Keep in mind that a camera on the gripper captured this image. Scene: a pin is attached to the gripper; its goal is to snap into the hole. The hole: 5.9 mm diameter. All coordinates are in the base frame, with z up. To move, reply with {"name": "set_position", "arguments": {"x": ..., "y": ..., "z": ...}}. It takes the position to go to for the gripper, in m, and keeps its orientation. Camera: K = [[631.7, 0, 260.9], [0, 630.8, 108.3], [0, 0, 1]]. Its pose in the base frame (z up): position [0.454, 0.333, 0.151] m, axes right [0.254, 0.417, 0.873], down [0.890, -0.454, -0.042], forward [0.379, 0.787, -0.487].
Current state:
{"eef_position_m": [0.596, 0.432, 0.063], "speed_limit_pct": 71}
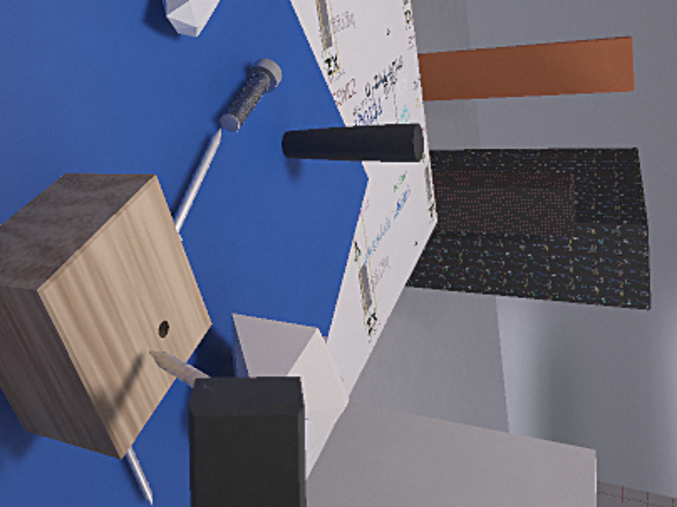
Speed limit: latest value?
71%
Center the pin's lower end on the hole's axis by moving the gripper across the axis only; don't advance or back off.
{"name": "set_position", "arguments": {"x": 0.597, "y": 0.443, "z": 0.063}}
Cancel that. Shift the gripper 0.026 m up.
{"name": "set_position", "arguments": {"x": 0.596, "y": 0.432, "z": 0.089}}
